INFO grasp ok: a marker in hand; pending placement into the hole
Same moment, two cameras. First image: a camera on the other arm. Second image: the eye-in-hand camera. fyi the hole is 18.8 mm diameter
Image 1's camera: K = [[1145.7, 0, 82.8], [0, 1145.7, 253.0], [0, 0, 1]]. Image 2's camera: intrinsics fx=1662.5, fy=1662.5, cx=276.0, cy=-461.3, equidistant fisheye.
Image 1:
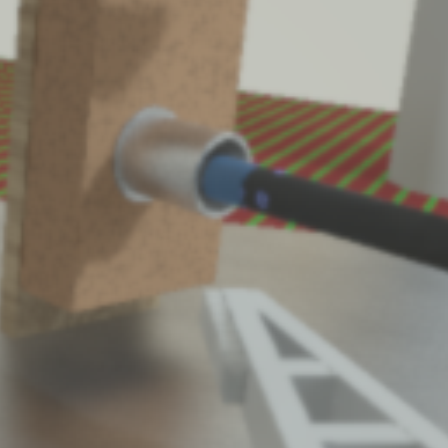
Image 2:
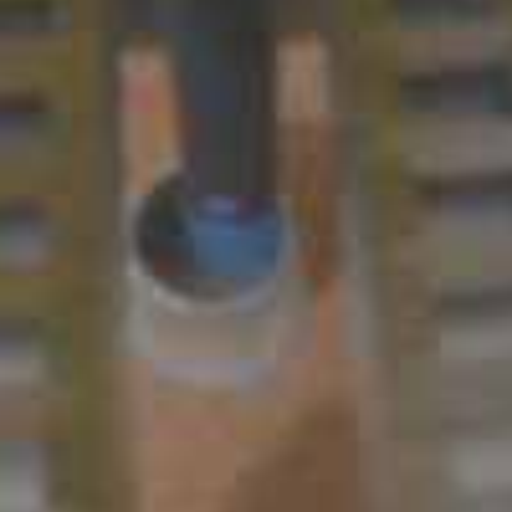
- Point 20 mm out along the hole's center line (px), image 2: (201, 163)
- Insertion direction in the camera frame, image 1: [-0.65, -0.26, 0.71]
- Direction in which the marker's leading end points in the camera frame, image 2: [0.00, 0.72, 0.69]

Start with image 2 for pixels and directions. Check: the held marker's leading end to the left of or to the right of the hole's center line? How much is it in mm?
Right, 3.1 mm
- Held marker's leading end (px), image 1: (215, 176)
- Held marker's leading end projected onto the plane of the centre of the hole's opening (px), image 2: (233, 229)
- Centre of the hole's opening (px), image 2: (207, 229)
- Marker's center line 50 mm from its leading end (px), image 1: (385, 226)
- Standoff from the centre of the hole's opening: 0.2 mm
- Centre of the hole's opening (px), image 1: (223, 176)
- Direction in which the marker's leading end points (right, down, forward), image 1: [-0.65, -0.26, 0.71]
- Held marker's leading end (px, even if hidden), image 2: (233, 228)
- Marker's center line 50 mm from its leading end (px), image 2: (221, 36)

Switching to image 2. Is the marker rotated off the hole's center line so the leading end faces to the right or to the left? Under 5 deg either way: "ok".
ok
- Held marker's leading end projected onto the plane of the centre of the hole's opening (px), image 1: (215, 176)
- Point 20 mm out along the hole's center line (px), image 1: (286, 194)
